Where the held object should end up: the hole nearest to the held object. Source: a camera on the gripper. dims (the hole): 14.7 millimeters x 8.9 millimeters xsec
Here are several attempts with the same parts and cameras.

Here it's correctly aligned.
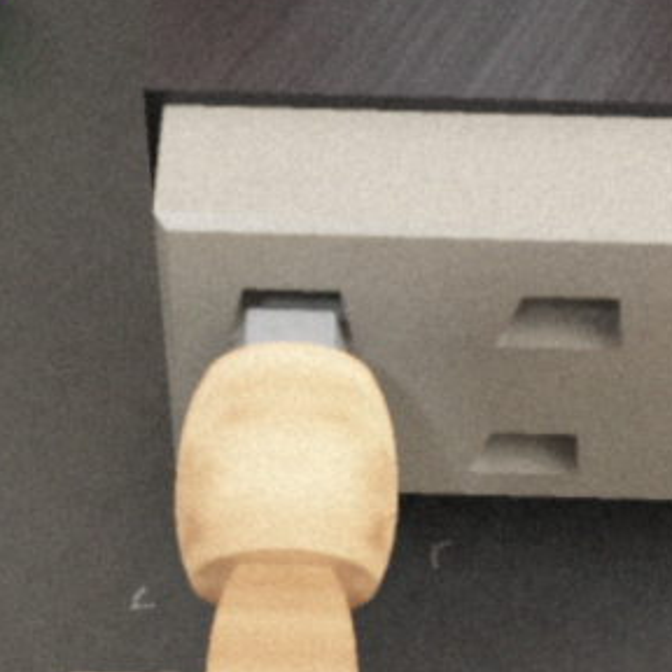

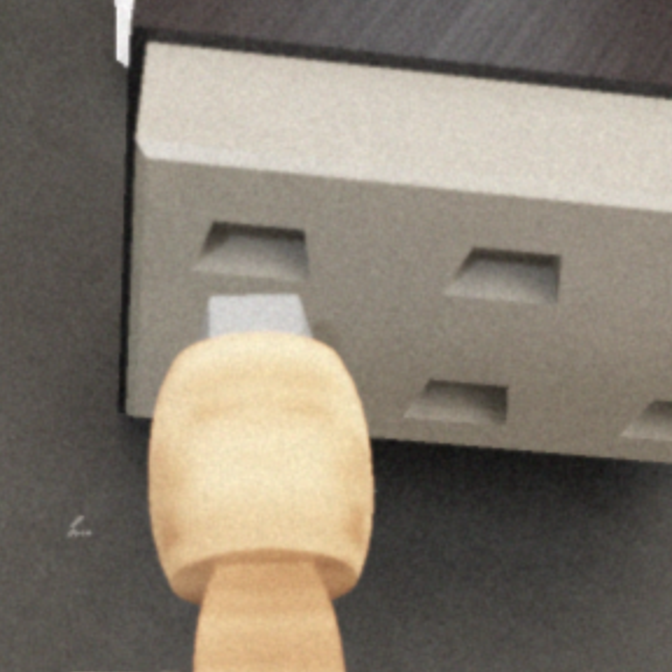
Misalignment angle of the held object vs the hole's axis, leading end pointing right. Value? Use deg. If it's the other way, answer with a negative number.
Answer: -4
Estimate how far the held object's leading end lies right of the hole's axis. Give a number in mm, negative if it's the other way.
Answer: 0
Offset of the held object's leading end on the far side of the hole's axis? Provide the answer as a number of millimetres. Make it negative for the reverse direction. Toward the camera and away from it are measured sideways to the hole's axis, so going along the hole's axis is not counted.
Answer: -6
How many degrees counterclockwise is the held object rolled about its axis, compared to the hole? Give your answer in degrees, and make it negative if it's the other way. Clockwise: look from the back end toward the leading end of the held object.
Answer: 6
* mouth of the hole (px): (255,251)
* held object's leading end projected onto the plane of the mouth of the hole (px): (258,217)

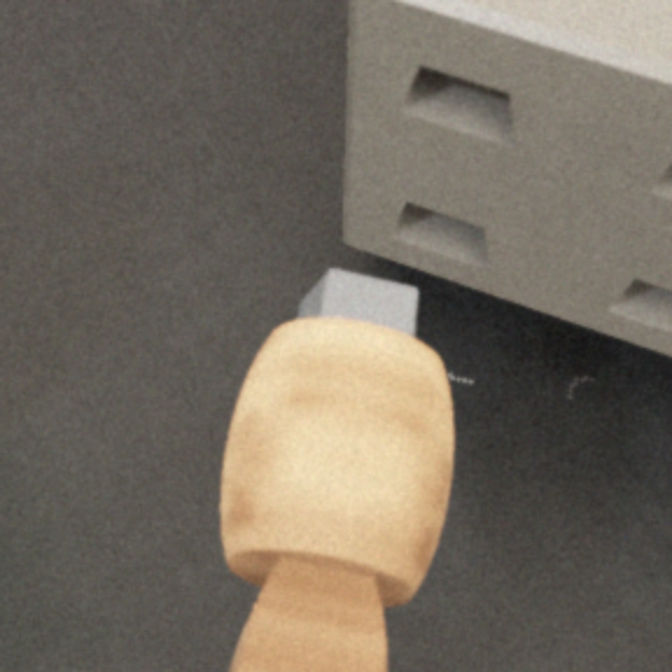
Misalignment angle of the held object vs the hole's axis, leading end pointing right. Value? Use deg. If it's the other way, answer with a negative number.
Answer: -14
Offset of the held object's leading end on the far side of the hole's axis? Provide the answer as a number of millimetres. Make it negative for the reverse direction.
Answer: -2
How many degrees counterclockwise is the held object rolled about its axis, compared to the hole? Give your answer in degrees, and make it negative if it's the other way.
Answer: -11
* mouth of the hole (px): (460,105)
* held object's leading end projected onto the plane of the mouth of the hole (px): (461,94)
